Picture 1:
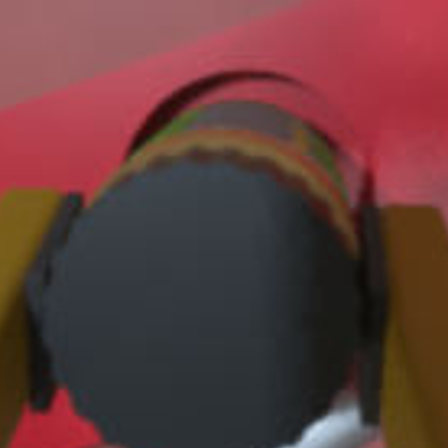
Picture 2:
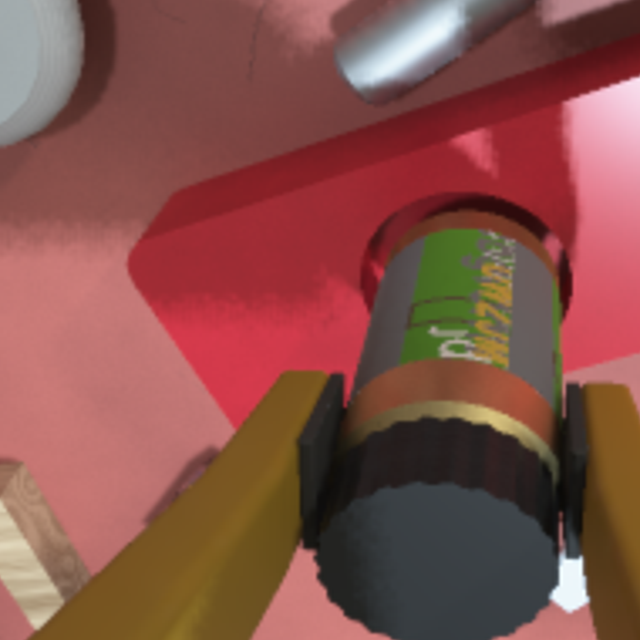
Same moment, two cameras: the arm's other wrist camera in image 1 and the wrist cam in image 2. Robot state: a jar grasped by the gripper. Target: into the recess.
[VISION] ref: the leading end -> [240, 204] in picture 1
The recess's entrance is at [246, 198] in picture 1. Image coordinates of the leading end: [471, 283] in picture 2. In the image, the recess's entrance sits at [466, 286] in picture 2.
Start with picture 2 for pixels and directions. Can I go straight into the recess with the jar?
Yes. It's lined up and straight, so guide it straight in.
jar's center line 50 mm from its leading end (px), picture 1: [216, 276]
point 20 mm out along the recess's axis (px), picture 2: [458, 349]
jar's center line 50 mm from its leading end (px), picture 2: [449, 469]
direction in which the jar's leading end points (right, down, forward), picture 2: [0.00, -0.55, 0.83]
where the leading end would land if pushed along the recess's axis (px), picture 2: [472, 283]
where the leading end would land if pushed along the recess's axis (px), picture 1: [240, 203]
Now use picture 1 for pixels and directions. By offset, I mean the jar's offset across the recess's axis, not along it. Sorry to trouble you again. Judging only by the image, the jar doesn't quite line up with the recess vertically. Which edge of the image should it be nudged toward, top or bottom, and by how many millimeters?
Top, 0.8 mm
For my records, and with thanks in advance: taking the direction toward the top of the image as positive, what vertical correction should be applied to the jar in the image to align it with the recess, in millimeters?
+0.8 mm
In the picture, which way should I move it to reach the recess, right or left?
right
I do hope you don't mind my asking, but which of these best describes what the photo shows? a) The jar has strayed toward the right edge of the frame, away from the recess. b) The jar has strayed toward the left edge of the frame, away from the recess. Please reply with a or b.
b
